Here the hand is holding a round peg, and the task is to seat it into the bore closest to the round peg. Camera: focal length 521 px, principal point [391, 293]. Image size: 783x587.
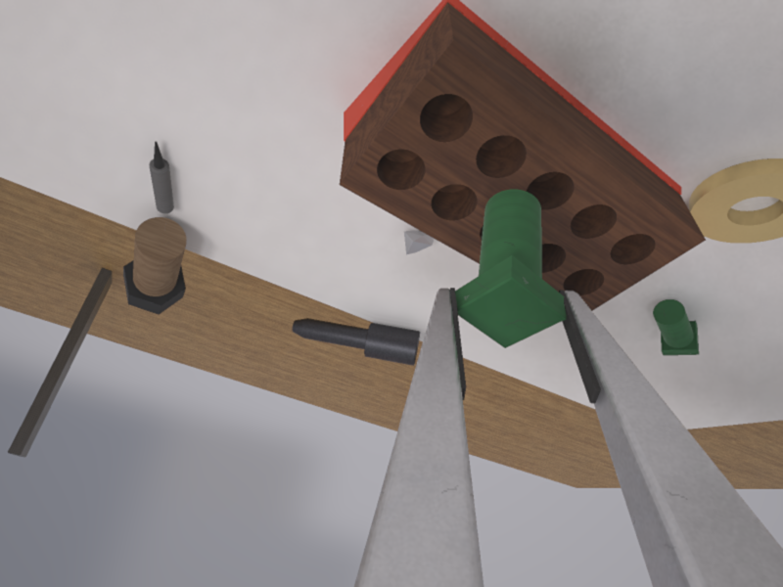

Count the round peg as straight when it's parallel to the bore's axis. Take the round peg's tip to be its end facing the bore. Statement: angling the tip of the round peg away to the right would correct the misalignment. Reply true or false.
false
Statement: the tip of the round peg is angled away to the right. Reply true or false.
true
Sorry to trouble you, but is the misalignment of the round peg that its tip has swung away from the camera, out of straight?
Yes
